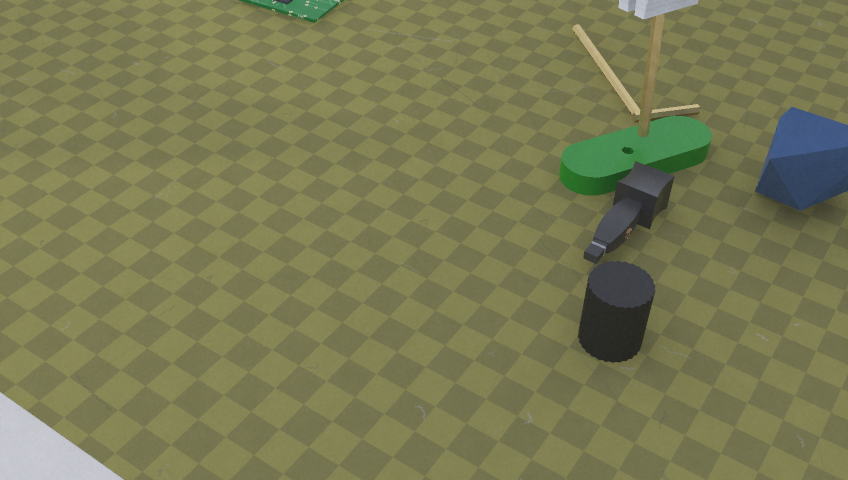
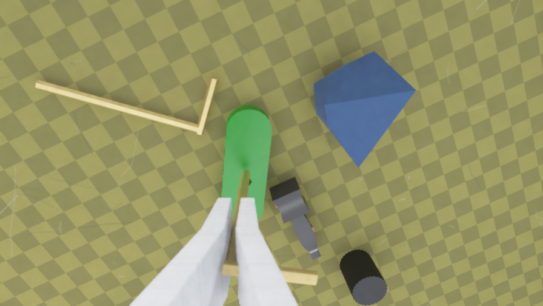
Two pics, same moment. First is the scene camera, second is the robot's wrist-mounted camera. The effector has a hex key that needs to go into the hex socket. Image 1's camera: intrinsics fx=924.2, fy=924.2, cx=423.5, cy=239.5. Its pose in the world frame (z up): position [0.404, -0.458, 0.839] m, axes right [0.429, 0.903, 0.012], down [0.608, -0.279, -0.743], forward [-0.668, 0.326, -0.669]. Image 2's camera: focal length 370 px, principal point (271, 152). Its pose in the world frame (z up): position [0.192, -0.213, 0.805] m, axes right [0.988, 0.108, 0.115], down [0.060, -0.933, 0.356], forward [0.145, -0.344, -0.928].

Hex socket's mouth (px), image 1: (627, 150)
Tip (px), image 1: (642, 135)
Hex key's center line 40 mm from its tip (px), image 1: (657, 23)
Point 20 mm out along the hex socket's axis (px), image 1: (637, 100)
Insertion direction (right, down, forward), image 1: [-0.01, 0.74, 0.67]
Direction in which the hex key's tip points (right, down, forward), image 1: [0.02, 0.81, 0.58]
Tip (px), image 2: (246, 172)
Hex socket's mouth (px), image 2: (246, 181)
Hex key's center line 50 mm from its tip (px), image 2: (235, 234)
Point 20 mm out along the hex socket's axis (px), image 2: (249, 203)
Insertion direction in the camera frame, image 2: [-0.11, -0.36, 0.93]
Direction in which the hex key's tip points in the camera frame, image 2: [0.00, -0.33, 0.94]
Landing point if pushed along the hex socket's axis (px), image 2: (245, 169)
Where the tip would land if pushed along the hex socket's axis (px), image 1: (640, 144)
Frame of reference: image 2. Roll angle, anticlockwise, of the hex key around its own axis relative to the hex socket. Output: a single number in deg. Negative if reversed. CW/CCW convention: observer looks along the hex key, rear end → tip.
-2
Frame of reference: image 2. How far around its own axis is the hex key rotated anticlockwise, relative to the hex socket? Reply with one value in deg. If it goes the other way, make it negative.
-2
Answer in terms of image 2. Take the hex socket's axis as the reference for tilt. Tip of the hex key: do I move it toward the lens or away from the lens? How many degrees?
Toward the lens, 2°
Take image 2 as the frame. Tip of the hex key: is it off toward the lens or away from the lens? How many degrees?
Away from the lens, 2°
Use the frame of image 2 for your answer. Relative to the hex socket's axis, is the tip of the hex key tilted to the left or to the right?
Right
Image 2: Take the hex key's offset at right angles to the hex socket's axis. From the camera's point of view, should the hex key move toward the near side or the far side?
Toward the far side.
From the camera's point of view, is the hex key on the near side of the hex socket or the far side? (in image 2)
The near side.
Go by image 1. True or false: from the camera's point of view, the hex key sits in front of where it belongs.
False
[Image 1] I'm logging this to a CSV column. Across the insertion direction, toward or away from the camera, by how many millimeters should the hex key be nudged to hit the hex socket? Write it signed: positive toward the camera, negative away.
5
